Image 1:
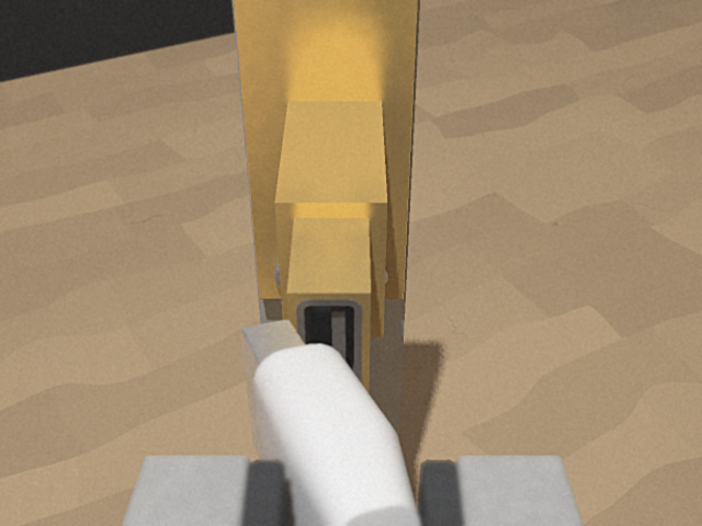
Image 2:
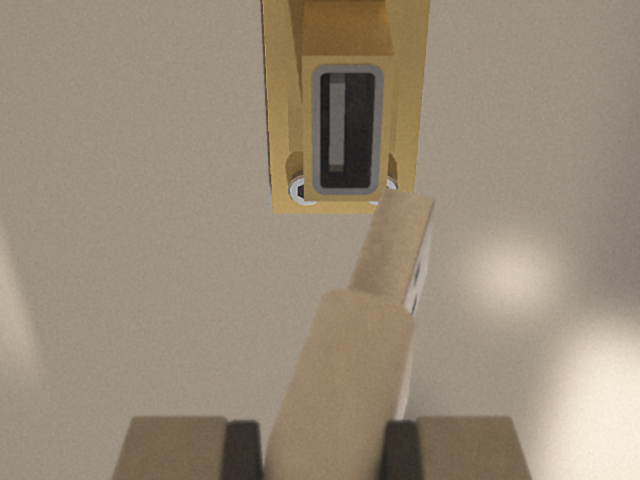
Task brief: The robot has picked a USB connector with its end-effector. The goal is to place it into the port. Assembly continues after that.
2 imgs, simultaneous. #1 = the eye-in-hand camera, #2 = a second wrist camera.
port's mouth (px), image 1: [330, 351]
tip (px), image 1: [270, 381]
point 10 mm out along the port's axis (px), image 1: [327, 424]
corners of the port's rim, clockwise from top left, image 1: [303, 305], [354, 305], [354, 393], [307, 393]
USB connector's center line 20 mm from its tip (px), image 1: [332, 505]
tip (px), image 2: [406, 232]
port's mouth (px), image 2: [346, 133]
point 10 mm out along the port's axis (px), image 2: [349, 192]
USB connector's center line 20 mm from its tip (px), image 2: [340, 438]
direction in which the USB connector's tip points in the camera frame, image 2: [0.31, -0.79, 0.53]
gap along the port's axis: 0.0091 m
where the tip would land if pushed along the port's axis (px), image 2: [398, 176]
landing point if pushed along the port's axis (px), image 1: [277, 316]
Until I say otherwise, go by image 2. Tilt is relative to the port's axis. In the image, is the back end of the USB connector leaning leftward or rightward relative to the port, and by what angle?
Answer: Leftward, 20°
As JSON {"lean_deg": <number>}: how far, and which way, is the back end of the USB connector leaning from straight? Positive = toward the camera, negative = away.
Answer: {"lean_deg": -16}
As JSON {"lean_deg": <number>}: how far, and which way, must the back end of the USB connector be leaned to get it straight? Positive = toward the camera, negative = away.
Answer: {"lean_deg": 16}
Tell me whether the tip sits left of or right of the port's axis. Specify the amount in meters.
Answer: right, 0.0046 m
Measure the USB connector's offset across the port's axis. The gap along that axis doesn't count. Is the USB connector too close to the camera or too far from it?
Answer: Too far
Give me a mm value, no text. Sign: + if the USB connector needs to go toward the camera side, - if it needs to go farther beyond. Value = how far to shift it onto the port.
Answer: 5.5
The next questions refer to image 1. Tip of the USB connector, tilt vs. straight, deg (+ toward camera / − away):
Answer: -20°
